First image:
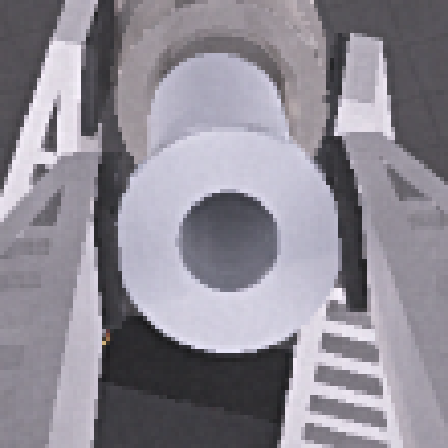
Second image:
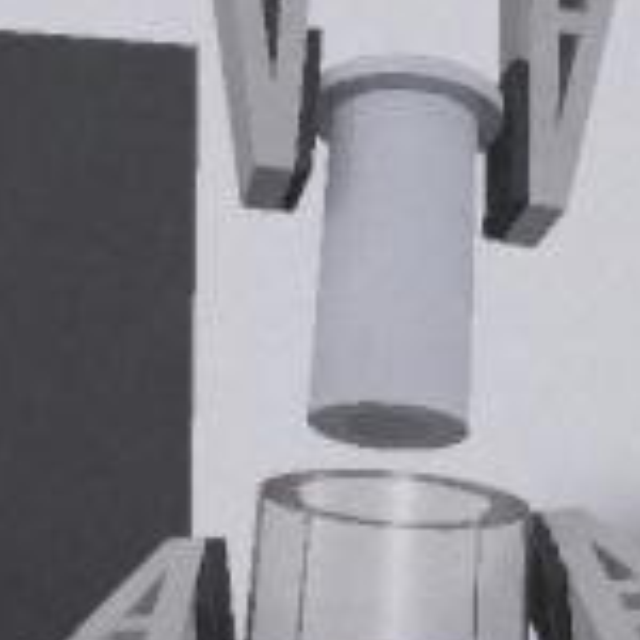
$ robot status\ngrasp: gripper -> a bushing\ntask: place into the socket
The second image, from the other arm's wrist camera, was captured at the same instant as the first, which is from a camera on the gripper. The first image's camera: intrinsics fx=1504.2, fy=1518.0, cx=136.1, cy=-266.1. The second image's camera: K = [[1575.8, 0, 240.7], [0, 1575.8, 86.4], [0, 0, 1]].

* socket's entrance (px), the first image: [221, 103]
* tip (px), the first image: [216, 119]
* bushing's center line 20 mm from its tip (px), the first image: [223, 188]
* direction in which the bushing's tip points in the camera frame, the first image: [0.02, -0.06, 1.00]
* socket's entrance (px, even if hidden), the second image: [393, 501]
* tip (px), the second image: [387, 427]
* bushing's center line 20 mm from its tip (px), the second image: [398, 220]
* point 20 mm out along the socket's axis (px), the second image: [405, 281]
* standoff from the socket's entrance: 6.5 mm
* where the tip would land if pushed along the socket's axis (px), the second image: [383, 501]
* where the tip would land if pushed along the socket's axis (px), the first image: [214, 98]
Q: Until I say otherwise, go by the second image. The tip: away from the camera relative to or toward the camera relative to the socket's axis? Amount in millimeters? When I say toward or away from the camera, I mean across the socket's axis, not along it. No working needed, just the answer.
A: 0.5 mm away
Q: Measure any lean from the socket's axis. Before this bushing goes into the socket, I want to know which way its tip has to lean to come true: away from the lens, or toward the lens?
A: Away from the lens
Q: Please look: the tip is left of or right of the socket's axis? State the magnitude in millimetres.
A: 0.9 mm left
